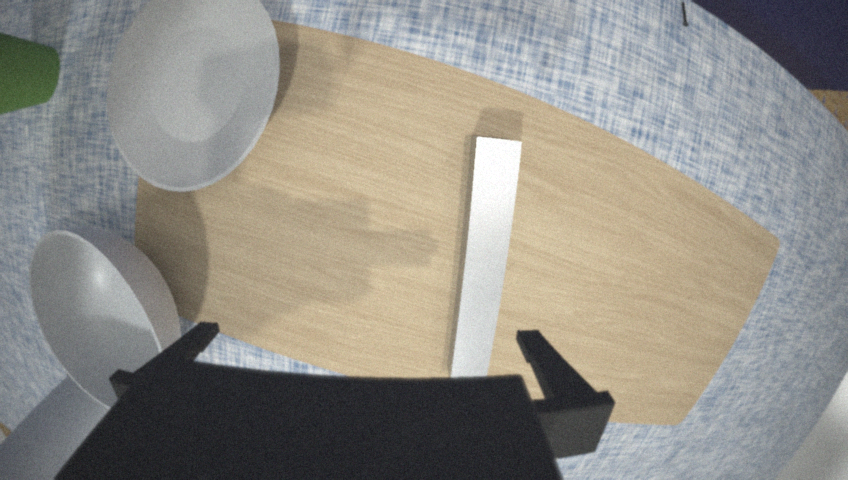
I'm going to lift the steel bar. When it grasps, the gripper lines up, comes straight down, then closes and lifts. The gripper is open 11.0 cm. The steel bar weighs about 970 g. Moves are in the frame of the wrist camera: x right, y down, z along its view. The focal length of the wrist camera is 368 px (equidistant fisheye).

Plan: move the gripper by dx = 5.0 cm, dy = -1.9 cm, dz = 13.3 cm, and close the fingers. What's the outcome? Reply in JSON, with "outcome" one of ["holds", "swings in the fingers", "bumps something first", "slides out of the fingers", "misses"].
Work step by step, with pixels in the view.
Open fingertips: (385, 260) and (538, 260)
Their height above the table: 0.6 cm
Way in: clear.
The fingers overlap it by 1.9 cm from their tips.
Width at the pads: 2.7 cm
Once gripped, the pads press on it head-on.
Weight: about 970 g
Center of mass: (480, 271), 0.5 cm horizontally from the middle of where it's gripped
The pads can hold that.
Answer: {"outcome": "holds"}

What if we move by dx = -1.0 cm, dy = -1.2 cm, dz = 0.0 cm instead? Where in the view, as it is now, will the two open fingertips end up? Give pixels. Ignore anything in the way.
(195, 294) and (488, 302)

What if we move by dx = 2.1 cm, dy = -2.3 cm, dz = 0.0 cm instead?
(265, 267) and (573, 268)

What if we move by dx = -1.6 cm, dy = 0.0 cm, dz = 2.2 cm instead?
(214, 313) and (465, 322)

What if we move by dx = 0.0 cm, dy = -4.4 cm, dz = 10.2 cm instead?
(301, 222) and (476, 223)

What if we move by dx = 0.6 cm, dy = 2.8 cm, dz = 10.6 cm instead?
(314, 332) and (482, 334)

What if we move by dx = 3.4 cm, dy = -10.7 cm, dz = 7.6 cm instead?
(348, 109) and (537, 115)

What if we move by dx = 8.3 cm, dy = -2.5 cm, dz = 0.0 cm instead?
(442, 262) and (698, 259)

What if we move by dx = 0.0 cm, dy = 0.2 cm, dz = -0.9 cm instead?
(208, 336) and (521, 345)
